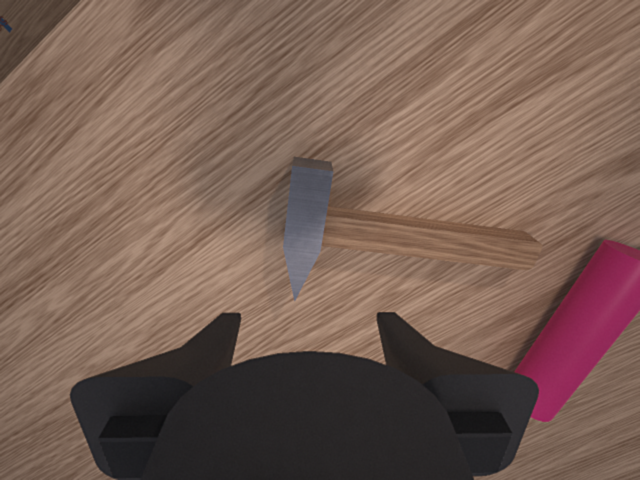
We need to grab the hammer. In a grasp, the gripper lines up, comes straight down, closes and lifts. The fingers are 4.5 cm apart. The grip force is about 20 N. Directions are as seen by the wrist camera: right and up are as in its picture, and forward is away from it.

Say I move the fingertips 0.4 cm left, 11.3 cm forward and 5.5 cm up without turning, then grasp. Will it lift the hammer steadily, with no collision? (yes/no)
yes

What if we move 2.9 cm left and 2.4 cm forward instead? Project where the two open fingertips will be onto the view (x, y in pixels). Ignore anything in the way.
(181, 303) and (294, 303)
